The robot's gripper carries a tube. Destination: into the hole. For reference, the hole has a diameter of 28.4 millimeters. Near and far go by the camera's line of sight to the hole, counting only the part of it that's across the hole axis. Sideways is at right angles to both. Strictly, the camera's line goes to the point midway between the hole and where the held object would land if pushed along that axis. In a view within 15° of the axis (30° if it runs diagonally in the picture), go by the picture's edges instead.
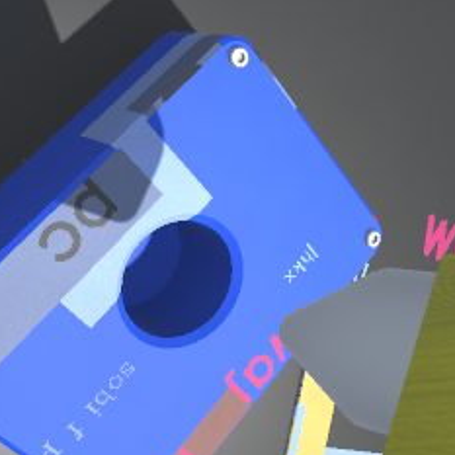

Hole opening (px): (183, 281)
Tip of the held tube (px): (292, 330)
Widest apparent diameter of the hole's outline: 125 px
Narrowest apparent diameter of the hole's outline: 103 px
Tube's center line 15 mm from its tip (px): (346, 340)
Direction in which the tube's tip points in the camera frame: [-0.74, 0.00, 0.67]
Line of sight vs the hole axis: 32°
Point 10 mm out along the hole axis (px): (204, 292)
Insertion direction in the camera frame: [-0.67, -0.16, 0.72]
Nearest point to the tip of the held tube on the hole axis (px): (293, 339)
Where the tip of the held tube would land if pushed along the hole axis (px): (182, 273)

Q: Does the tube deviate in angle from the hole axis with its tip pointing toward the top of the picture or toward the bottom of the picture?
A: Down

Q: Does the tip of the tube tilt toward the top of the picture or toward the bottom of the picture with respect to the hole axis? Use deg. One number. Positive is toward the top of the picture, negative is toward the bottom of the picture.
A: -11

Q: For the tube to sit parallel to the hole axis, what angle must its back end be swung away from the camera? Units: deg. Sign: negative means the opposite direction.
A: 0
